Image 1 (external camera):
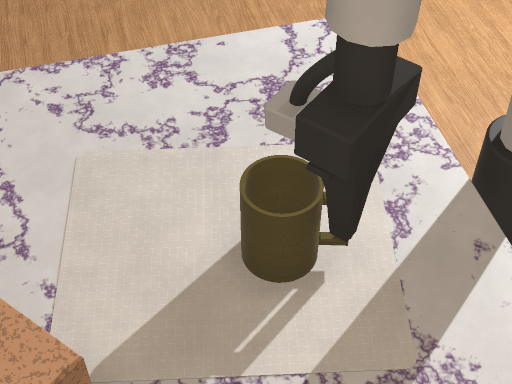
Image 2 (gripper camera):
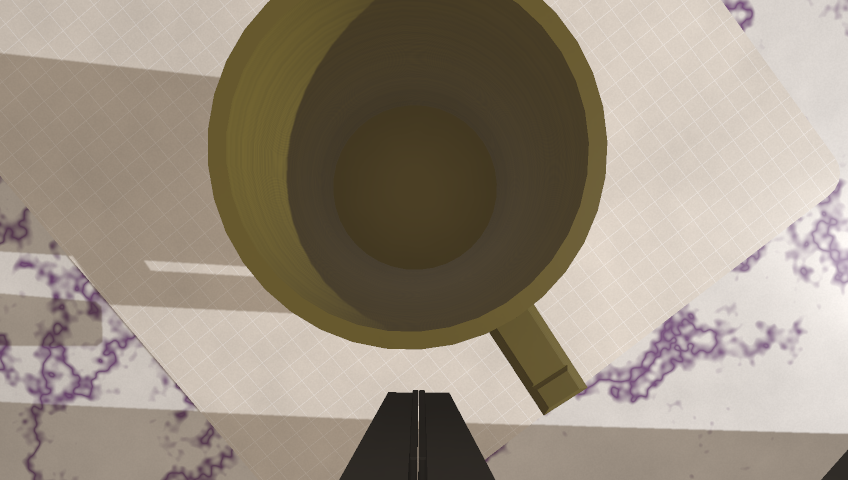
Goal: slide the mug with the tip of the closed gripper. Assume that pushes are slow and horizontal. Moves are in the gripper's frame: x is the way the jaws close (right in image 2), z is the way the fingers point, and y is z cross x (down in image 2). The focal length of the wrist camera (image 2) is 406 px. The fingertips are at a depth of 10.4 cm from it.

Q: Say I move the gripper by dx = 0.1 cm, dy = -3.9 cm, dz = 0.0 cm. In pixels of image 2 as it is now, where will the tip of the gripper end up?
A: [422, 272]

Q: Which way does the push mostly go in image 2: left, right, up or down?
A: up

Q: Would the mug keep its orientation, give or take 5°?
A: Yes.
